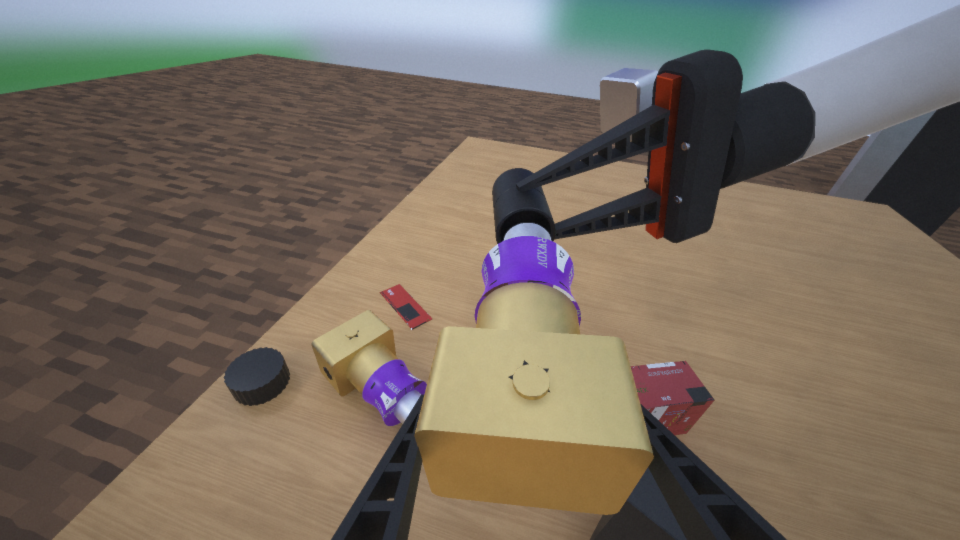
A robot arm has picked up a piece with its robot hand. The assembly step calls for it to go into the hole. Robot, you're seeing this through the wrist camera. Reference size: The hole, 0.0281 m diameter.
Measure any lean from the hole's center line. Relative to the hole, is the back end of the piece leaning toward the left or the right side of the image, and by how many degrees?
Toward the left side, 7 degrees
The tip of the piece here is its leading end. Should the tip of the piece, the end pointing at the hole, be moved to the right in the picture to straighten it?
No
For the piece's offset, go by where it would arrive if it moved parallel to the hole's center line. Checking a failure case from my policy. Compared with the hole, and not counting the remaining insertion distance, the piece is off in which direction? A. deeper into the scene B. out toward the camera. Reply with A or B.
B
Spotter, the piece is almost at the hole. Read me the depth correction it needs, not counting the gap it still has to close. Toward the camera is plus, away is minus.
-2.6 mm
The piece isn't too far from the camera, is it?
No, it isn't.
